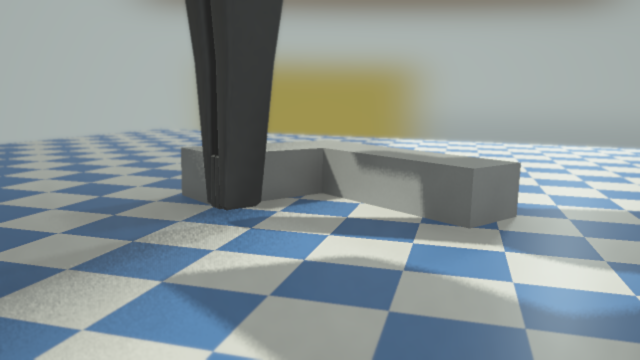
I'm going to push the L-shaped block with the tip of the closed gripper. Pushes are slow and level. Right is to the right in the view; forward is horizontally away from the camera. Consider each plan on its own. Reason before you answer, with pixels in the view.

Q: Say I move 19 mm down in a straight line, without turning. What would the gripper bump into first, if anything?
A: Path of the gripper's tip: (234, 205) to (234, 269)
Height above the table: 5 mm to -14 mm
After 6 mm, a finger hits the table at (217, 226).
Answer: The table

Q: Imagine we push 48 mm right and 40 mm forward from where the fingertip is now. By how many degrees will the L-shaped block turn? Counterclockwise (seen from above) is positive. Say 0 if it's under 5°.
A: Center of mass: (340, 173)
Path: (234, 205) to (384, 185)
Looking along the push, its line passes 11 mm right of the center of mass.
Pushing on the right turns it counterclockwise.
Answer: 12

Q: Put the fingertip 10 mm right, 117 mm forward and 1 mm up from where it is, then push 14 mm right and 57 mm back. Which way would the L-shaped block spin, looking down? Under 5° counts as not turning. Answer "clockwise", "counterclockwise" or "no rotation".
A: Center of mass: (340, 173)
Path: (290, 155) to (318, 172)
Looking along the push, its line passes 4 mm right of the center of mass.
That leaves almost no lever to turn it.
Answer: no rotation
